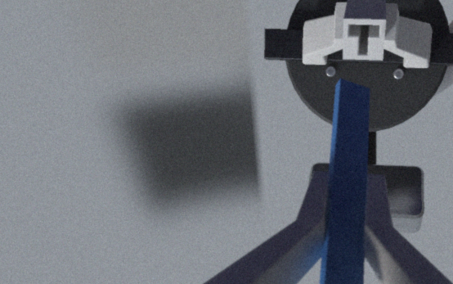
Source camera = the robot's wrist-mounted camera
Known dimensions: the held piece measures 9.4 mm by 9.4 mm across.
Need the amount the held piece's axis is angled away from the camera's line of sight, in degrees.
49.3 degrees
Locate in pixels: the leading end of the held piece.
x=348, y=91
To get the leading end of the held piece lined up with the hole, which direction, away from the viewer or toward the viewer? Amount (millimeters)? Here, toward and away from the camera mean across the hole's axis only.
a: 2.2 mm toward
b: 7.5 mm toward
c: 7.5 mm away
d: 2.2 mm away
b
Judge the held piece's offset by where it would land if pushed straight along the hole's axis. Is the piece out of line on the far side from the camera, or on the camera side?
On the far side from the camera, 7.5 mm.
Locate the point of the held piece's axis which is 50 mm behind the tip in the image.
x=338, y=254
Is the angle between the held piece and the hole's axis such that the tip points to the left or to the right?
Left
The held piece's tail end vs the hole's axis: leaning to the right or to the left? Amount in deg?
Right, 2.5 degrees
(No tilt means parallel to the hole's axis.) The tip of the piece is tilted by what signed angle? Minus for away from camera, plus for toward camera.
+19.9°
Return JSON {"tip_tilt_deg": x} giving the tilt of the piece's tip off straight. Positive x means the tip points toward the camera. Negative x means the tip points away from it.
{"tip_tilt_deg": 19.9}
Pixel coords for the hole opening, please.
x=363, y=40
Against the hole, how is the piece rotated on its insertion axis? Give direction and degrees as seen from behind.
Clockwise 25.3°
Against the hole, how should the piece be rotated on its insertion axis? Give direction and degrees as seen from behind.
Anticlockwise 25.3°
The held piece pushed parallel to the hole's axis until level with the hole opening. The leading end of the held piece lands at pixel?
x=352, y=61
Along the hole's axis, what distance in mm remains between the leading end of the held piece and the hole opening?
20.0 mm
